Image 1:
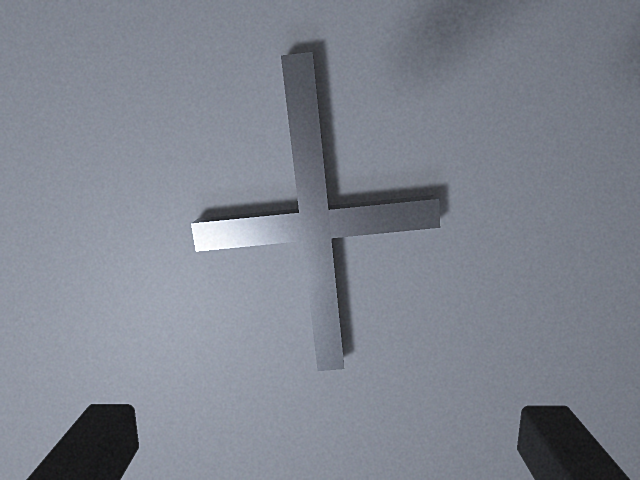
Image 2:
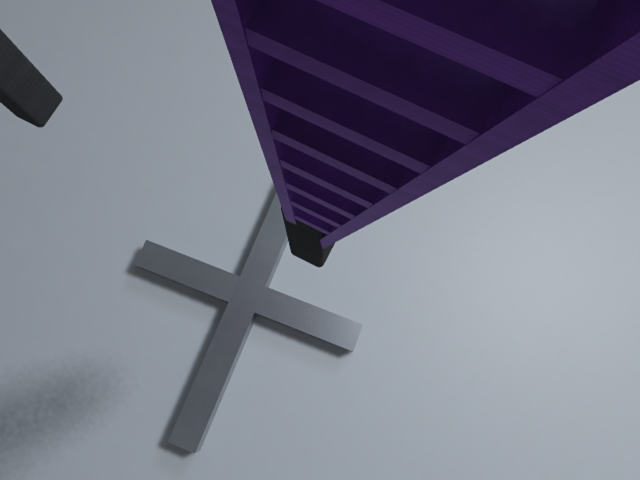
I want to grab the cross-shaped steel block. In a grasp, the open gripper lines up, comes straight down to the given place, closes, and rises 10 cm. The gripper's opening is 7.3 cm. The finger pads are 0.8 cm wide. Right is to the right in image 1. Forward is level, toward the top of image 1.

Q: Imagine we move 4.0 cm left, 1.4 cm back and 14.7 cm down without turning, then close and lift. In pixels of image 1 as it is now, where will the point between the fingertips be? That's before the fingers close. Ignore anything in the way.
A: (248, 265)

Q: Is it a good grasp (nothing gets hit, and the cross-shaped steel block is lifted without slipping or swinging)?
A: No

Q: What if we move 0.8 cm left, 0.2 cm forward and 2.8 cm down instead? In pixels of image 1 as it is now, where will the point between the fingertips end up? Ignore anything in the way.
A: (294, 350)

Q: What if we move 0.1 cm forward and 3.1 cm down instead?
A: (326, 347)

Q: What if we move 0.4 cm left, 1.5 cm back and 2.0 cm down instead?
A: (308, 428)

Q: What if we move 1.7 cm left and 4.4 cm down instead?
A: (268, 327)

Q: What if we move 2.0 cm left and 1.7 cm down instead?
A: (239, 378)

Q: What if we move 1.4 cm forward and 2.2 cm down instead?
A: (327, 315)

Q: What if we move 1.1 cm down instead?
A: (326, 394)
